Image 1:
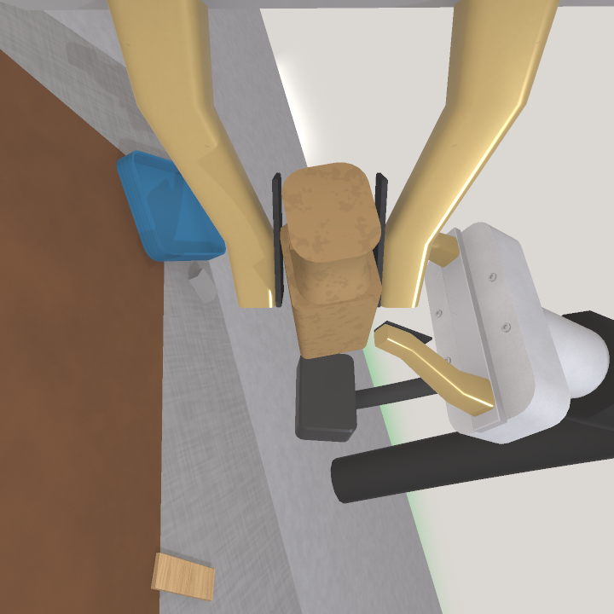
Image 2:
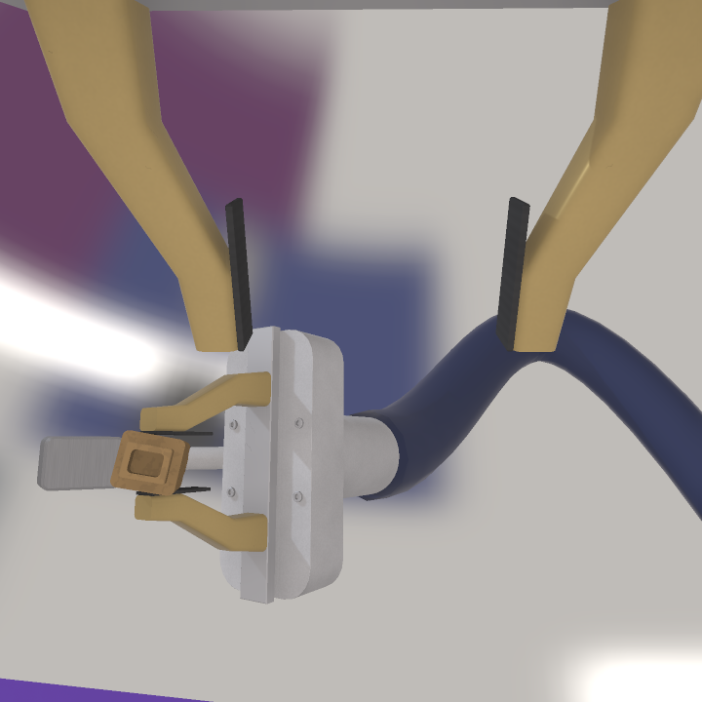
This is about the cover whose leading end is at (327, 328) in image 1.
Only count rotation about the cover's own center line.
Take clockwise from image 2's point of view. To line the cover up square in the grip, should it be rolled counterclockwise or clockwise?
Counterclockwise
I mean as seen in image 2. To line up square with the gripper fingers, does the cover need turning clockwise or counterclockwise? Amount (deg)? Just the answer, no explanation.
Counterclockwise, 11°
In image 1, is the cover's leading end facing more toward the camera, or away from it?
Away
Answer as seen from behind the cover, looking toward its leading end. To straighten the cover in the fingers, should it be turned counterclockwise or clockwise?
Clockwise
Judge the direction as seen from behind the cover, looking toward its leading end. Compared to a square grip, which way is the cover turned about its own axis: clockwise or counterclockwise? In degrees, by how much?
Counterclockwise, 11°
